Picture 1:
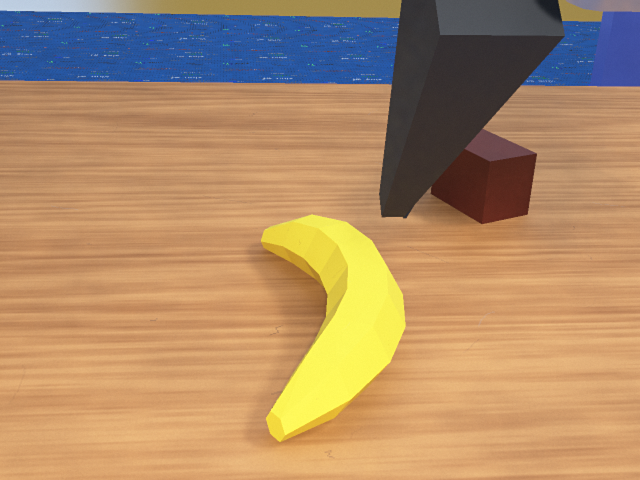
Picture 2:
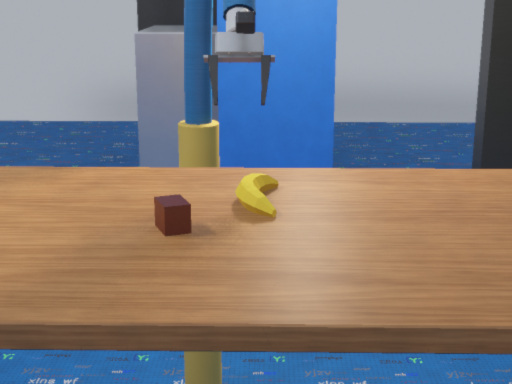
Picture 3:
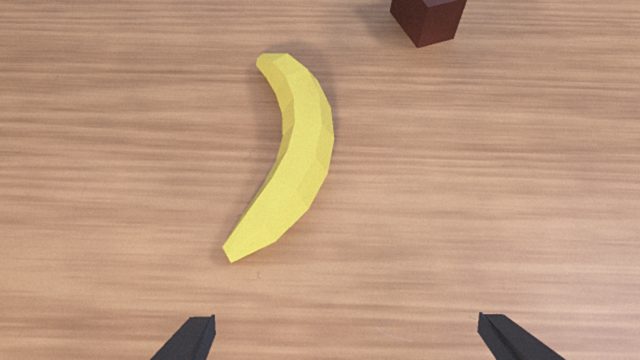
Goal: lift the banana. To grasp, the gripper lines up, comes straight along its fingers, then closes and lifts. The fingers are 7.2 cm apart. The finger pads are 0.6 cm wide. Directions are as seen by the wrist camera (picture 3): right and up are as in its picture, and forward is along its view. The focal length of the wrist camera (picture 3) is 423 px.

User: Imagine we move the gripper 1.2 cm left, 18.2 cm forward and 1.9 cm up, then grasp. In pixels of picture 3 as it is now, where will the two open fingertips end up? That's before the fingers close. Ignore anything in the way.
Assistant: (262, 208) and (364, 208)

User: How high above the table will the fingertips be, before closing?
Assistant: -2.1 cm

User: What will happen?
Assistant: A finger hits the banana on the way in.
